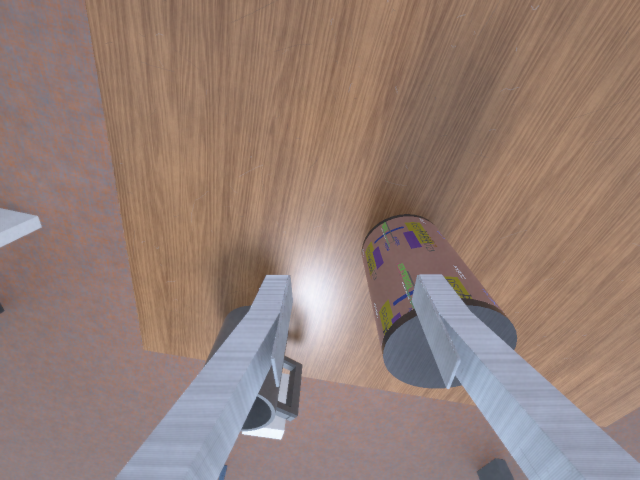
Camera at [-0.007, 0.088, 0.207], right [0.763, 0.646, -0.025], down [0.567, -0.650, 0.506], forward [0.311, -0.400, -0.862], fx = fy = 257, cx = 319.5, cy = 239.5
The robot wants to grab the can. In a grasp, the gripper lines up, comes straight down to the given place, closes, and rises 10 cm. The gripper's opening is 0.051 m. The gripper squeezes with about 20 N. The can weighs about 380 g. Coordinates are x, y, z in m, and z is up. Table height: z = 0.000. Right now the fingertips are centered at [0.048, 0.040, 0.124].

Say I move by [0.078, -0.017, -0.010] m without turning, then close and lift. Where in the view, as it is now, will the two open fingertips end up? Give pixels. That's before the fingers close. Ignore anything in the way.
[383, 362] and [474, 363]

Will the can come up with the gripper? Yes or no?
No

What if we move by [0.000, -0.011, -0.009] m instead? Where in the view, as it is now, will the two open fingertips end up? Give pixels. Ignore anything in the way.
[279, 288] and [388, 288]

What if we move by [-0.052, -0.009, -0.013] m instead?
[181, 216] and [304, 215]

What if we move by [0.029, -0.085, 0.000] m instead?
[244, 395] and [330, 396]

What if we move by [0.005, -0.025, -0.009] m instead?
[270, 311] and [374, 311]
